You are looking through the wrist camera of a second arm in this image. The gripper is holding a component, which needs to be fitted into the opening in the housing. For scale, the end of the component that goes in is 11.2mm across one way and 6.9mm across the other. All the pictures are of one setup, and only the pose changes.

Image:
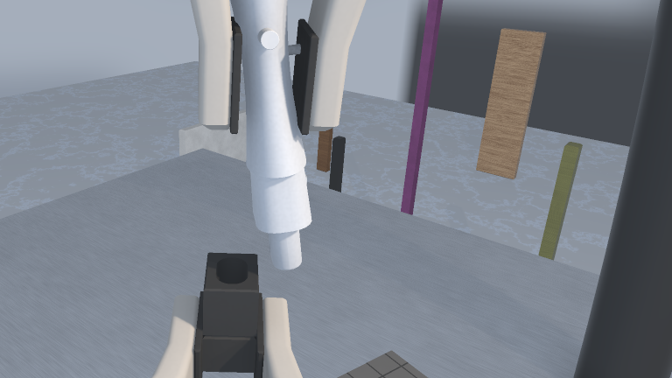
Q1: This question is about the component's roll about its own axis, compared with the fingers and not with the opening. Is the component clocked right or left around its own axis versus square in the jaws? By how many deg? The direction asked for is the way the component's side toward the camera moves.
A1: 0.1 degrees left
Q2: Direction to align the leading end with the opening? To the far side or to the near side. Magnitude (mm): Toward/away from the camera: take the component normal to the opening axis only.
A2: 1 mm to the near side
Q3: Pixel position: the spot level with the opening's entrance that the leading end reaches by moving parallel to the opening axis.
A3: (285, 271)
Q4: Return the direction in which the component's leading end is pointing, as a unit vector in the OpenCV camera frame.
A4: [0.11, 0.93, 0.36]

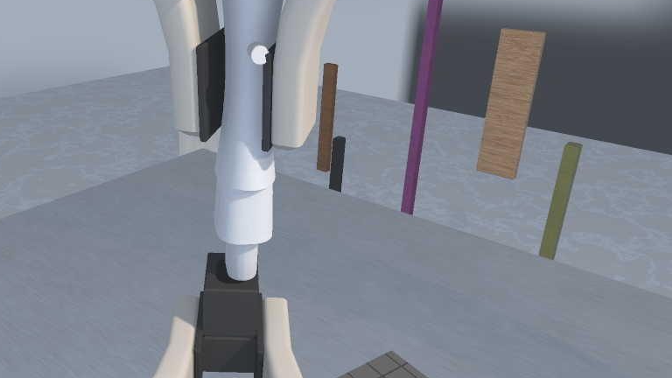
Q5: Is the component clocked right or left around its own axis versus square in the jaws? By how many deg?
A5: 26.8 degrees right
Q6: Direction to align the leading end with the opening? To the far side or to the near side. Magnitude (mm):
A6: 0 mm
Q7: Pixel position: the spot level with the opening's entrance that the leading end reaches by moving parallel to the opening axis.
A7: (240, 270)
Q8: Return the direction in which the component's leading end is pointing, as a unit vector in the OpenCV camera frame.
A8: [-0.05, 0.93, 0.37]

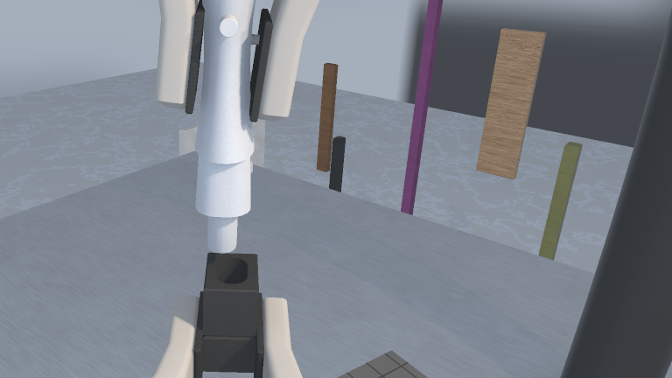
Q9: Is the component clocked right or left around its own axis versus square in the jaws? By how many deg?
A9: 0.4 degrees right
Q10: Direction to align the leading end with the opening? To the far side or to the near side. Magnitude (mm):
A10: 4 mm to the near side
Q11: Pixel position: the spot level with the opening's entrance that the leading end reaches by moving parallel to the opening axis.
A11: (221, 261)
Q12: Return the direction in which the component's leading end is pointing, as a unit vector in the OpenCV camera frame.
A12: [-0.05, 0.91, 0.40]

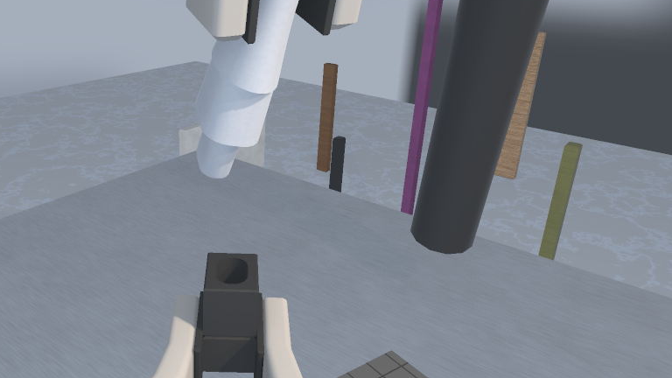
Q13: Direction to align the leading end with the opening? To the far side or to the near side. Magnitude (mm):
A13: 1 mm to the near side
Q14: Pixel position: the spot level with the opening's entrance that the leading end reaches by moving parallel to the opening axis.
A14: (210, 268)
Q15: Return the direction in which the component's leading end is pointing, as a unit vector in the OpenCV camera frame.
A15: [-0.30, 0.77, 0.56]

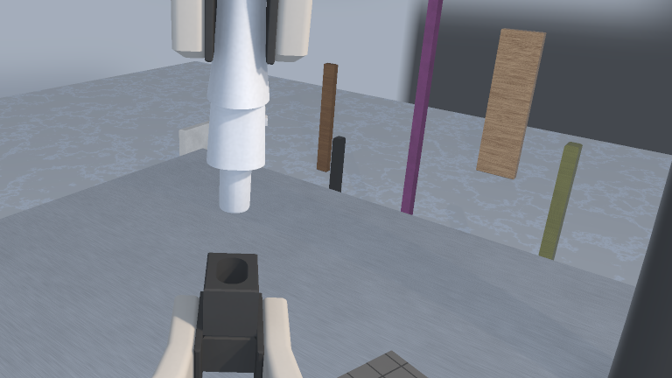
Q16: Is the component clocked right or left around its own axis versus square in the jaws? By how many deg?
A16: 0.0 degrees
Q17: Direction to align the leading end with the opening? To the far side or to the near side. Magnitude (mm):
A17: 0 mm
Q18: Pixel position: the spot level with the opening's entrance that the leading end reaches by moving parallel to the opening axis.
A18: (232, 270)
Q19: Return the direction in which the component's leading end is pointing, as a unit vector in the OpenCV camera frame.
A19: [-0.04, 0.93, 0.37]

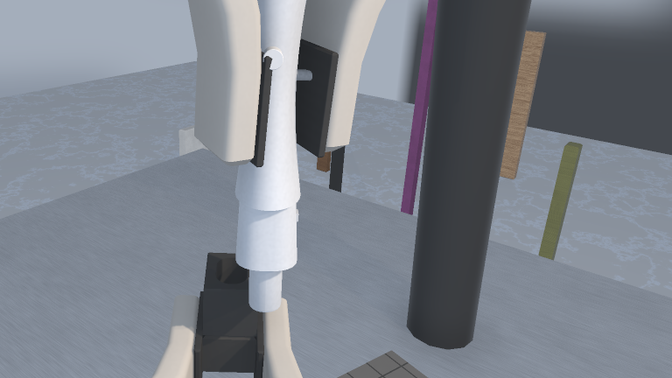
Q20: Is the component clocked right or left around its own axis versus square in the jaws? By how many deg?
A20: 29.8 degrees left
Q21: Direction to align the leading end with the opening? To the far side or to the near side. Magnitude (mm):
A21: 13 mm to the far side
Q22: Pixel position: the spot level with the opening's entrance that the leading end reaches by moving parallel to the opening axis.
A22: (264, 303)
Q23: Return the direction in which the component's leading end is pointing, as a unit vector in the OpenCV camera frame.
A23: [-0.02, 0.95, 0.31]

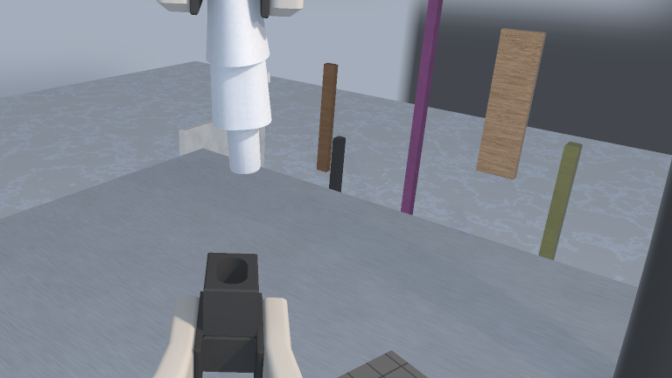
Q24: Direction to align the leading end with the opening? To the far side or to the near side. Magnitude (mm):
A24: 2 mm to the near side
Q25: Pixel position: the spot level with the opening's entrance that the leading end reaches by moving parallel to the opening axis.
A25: (241, 265)
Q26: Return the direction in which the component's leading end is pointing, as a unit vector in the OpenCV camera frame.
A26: [0.06, 0.91, 0.40]

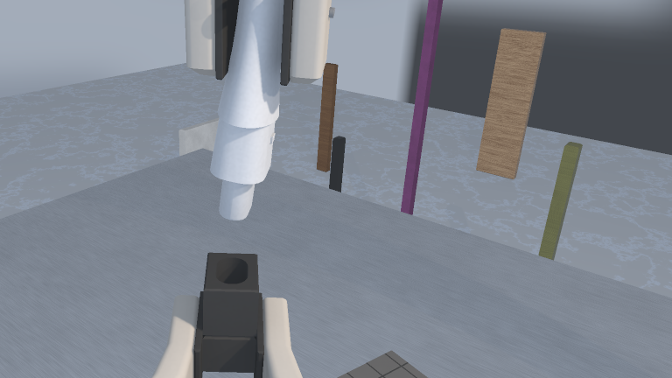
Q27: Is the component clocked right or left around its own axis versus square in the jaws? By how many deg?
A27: 0.1 degrees left
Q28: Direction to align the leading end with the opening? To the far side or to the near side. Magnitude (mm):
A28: 5 mm to the near side
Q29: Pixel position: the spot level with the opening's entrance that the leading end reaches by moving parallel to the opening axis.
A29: (233, 259)
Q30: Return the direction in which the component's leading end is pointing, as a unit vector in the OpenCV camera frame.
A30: [-0.13, 0.90, 0.42]
